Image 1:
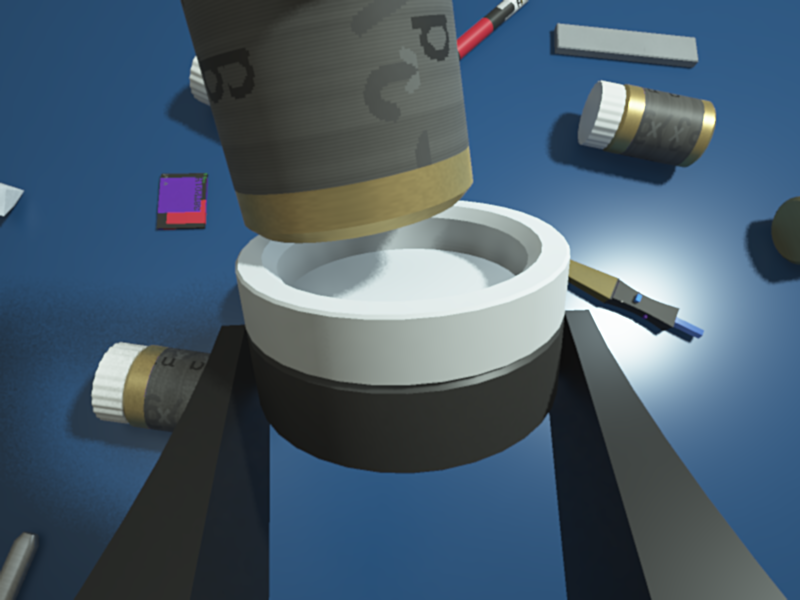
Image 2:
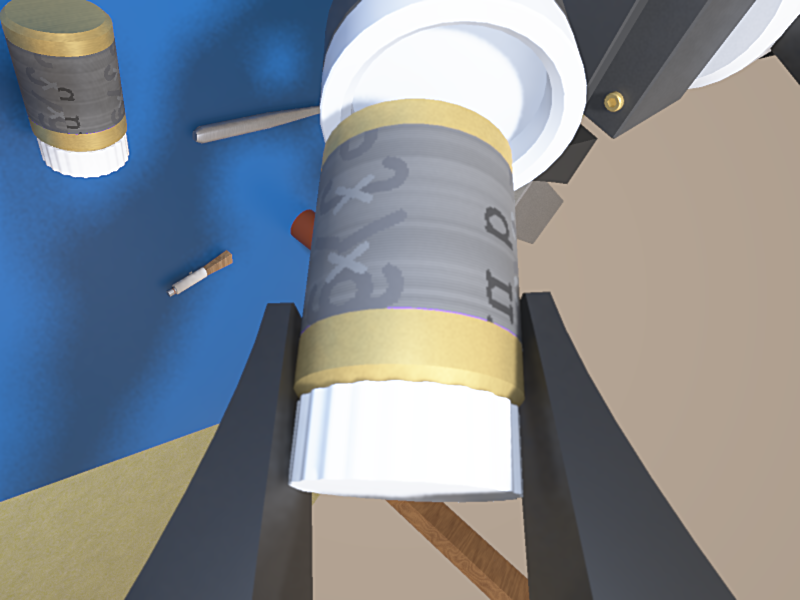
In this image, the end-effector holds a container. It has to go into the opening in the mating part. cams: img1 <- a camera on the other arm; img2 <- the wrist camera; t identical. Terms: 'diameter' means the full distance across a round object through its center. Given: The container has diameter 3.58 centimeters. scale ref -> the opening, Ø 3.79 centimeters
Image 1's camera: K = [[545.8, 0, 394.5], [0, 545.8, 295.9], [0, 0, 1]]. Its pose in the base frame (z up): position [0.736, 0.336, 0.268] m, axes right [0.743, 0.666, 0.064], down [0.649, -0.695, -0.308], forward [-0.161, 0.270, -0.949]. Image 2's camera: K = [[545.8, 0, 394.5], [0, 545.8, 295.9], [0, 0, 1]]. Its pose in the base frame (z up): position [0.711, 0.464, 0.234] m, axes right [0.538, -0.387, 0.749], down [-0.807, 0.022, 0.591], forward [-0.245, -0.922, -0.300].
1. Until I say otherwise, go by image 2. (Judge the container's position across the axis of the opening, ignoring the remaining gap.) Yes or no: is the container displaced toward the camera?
No

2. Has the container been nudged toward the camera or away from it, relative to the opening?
Away from it

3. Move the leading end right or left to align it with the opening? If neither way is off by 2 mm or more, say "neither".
right

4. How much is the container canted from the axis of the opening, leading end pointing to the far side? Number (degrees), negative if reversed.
-6

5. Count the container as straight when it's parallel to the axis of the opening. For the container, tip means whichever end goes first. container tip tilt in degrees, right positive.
5

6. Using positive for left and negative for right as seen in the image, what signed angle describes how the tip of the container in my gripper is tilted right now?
-5°
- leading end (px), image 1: [361, 209]
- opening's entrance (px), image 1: [400, 241]
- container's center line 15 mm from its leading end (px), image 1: [341, 111]
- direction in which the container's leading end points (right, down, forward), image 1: [0.17, 0.91, 0.37]
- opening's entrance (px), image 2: [451, 124]
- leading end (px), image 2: [417, 159]
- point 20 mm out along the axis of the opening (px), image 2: [460, 206]
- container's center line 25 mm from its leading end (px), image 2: [412, 275]
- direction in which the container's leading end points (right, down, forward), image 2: [0.05, -0.91, 0.41]
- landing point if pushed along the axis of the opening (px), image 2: [416, 145]
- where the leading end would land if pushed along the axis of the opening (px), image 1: [362, 232]
